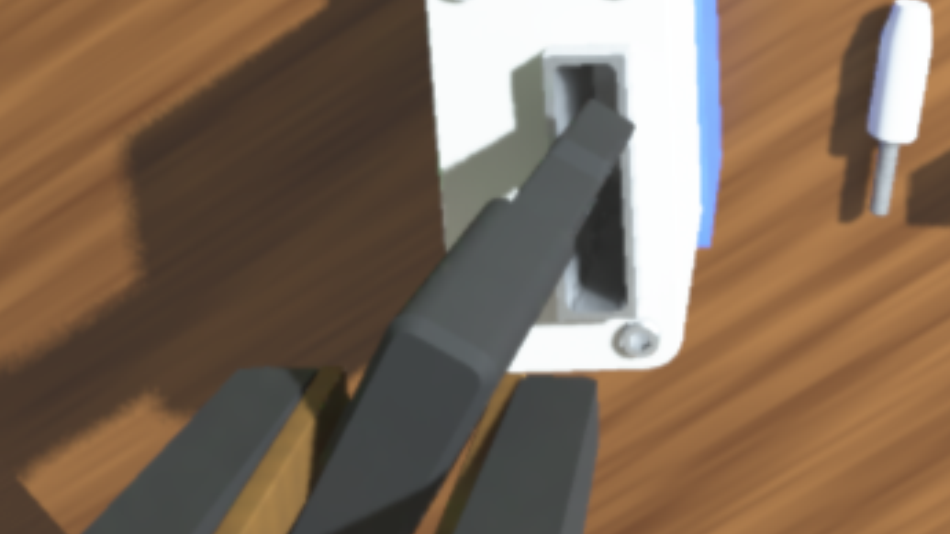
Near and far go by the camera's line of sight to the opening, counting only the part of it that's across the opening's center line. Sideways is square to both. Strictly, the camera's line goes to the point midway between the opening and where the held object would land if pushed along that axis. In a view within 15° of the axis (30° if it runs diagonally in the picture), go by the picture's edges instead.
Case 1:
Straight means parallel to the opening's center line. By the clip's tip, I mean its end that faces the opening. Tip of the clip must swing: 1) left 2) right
1
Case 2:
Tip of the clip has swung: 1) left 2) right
2
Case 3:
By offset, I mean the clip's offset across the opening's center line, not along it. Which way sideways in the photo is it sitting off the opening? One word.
left
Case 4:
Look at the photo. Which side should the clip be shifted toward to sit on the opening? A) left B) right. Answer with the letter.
B
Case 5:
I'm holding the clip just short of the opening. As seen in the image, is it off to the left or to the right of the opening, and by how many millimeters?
To the left, 2.8 mm
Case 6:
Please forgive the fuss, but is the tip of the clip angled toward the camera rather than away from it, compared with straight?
Yes
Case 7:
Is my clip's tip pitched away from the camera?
No.
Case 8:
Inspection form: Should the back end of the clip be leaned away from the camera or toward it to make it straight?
The back end should be leaned 8° toward the camera.
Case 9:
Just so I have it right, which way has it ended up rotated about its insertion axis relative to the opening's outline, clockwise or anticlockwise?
Clockwise
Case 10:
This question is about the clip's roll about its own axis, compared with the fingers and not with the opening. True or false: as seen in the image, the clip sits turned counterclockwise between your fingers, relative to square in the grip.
False
